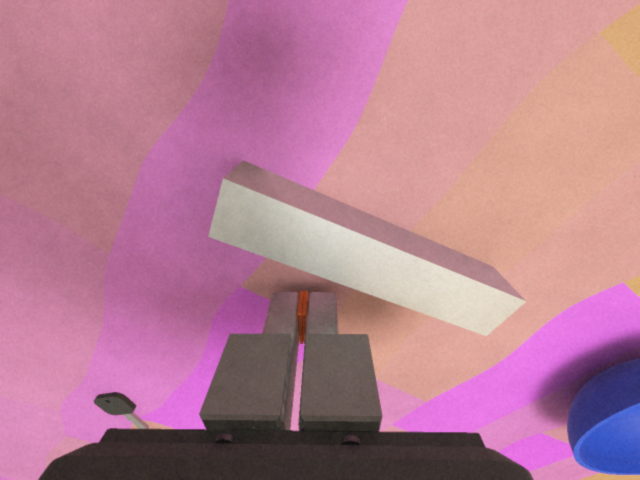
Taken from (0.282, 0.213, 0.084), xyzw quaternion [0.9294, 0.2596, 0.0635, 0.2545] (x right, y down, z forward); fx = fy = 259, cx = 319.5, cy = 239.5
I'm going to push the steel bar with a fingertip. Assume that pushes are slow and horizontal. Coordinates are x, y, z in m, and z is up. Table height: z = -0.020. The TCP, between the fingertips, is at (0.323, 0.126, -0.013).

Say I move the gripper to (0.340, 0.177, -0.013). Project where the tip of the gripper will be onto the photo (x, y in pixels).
(394, 248)

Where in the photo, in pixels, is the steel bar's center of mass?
(373, 254)

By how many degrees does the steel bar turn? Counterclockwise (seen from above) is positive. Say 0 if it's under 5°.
24
